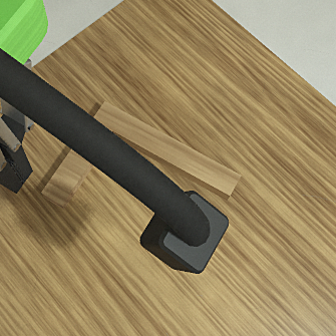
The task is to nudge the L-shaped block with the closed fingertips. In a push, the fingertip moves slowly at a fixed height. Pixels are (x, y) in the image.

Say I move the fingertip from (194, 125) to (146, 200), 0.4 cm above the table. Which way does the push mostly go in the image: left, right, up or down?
down

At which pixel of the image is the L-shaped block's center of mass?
(133, 154)

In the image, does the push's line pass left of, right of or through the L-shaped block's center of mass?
Right of it

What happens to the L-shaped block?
It slides, and turns clockwise by about 45° (seen from above).
